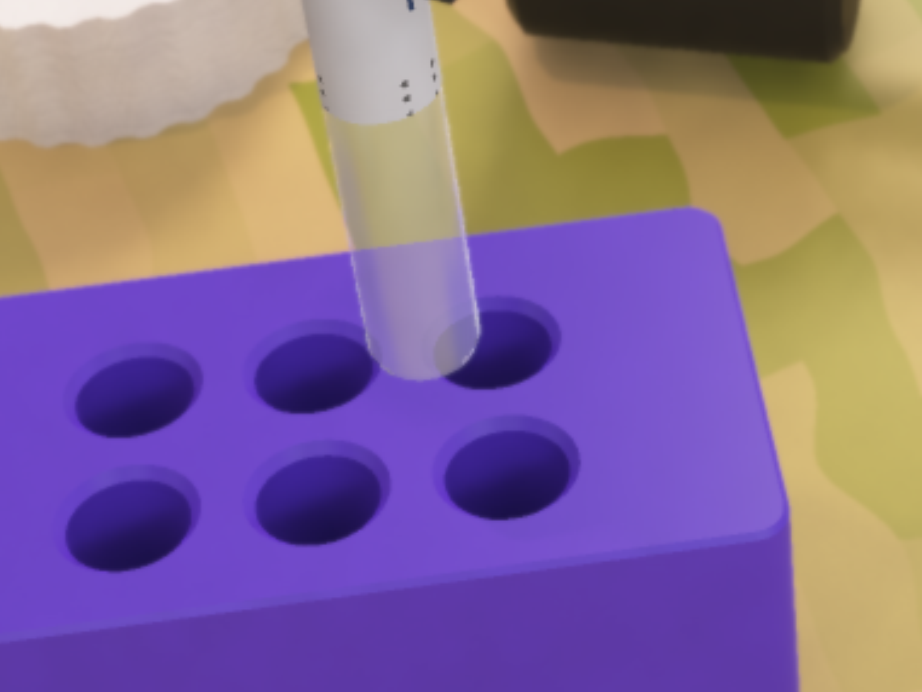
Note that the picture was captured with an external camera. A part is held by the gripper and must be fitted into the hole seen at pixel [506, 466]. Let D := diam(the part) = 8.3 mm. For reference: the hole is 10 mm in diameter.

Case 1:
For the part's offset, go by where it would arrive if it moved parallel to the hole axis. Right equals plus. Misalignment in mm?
-4.7 mm
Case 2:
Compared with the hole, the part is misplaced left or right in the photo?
Left
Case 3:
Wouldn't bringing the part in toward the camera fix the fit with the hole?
No
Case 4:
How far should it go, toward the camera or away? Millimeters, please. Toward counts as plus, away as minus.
-5.0 mm
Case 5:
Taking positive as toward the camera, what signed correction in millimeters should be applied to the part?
-5.0 mm
